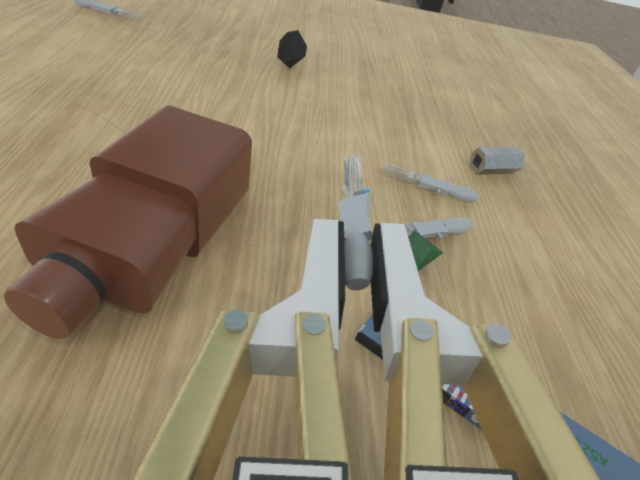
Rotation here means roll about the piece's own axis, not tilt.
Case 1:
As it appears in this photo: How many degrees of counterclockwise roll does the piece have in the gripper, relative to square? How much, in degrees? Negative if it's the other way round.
27

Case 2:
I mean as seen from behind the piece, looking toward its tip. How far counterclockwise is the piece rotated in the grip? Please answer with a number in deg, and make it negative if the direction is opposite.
27

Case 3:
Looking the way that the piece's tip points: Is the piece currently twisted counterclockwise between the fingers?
Yes

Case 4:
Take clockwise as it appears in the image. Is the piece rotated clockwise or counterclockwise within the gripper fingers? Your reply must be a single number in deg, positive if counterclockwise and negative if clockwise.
27
